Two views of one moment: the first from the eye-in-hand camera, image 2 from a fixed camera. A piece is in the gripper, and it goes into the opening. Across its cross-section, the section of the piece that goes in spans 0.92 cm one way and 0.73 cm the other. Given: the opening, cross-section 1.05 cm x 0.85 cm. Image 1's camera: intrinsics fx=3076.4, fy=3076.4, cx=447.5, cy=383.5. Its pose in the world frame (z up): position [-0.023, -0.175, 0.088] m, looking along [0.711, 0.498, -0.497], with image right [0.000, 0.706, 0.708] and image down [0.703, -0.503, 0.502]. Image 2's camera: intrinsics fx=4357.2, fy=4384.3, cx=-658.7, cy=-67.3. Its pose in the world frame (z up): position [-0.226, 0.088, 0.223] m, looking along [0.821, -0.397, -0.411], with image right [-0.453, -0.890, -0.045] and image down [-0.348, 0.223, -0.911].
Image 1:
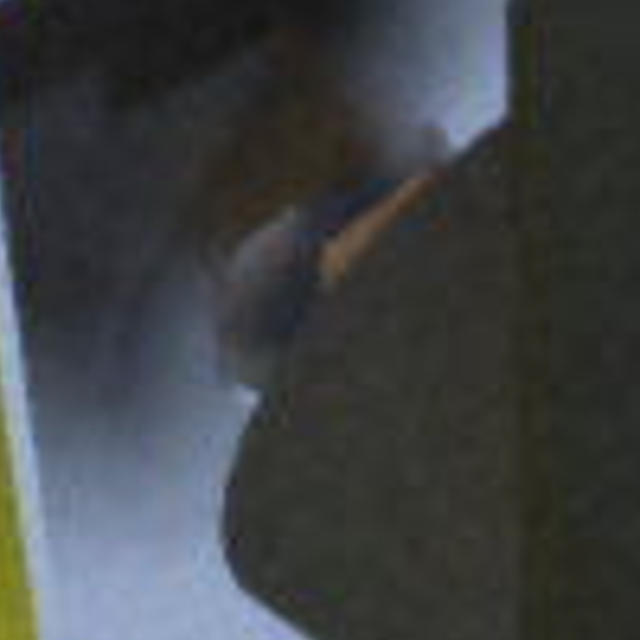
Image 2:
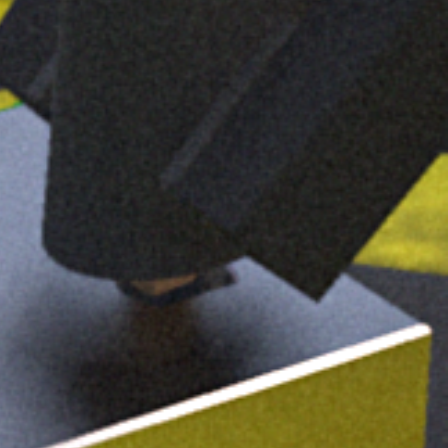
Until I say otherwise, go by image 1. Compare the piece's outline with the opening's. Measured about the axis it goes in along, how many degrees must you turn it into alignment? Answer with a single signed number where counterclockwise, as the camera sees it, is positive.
-5 degrees
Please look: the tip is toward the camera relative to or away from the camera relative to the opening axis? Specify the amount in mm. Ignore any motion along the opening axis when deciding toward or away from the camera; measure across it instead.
away, 0.8 mm
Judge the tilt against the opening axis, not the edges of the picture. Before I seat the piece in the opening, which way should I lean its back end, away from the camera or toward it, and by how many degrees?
Away from the camera, by 4 degrees.
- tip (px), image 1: (379, 243)
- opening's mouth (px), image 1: (339, 263)
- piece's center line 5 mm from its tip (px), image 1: (486, 307)
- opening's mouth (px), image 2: (175, 277)
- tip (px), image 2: (161, 279)
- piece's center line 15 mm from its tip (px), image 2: (176, 134)
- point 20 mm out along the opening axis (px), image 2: (183, 74)
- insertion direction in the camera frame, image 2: [0.05, 0.91, 0.41]
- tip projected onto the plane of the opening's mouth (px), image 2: (161, 282)
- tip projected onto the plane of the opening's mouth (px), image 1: (372, 239)
